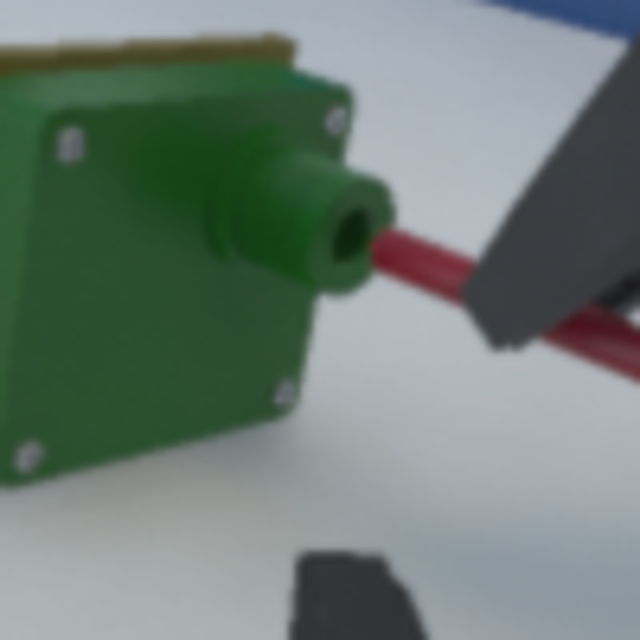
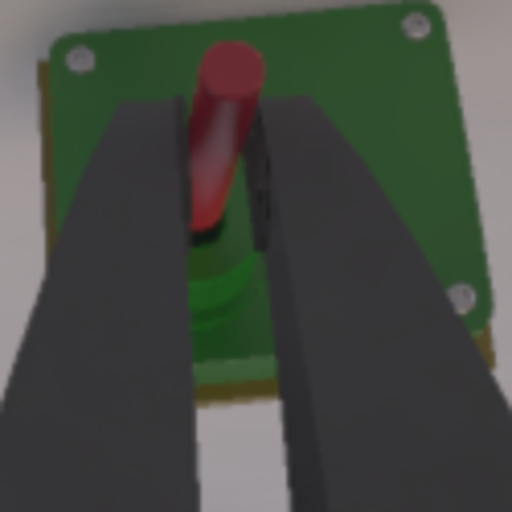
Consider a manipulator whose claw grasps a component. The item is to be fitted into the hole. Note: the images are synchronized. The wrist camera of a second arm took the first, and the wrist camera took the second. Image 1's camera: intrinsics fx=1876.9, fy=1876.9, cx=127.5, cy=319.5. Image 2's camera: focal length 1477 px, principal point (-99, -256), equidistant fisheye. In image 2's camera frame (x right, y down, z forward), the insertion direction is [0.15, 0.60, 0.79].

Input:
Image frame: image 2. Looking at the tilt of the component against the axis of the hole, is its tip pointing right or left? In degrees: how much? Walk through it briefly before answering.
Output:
Tip at (196, 205)
30 mm back along its center line: (216, 129)
If it were straight, that would be at (202, 126)
The difference has a component of 14.9 px right
At about 8.09 px/mm, that's 14.9 / 8.09 = 1.8 mm
Its back end leans asin(1.8 / 30) = 3° that way, so its tip points left
Answer: left, 3°

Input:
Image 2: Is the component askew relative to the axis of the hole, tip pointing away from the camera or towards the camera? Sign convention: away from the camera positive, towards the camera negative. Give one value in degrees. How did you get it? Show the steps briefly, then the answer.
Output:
If it were straight, the component would be seen about 19° from end-on
It's seen about 19° from end-on
Its back end leans 19 - 19 = 0°
Answer: 0

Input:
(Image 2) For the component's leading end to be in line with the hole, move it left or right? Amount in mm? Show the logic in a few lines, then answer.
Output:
Tip at (196, 205), hole at (196, 217)
Gap along the axis ≈ 6.0 mm
Pushed straight in, it lands at (195, 218)
Its miss has a component of 0.3 px left
Scale that way ≈ 6.87 px/mm
Offset = 0.3 / 6.87 = 0.0 mm
Answer: 0.0 mm
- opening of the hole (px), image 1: (354, 237)
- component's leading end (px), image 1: (385, 249)
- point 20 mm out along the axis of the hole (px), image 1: (461, 281)
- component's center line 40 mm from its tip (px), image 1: (608, 341)
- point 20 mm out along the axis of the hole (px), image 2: (199, 170)
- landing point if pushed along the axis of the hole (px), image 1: (354, 237)
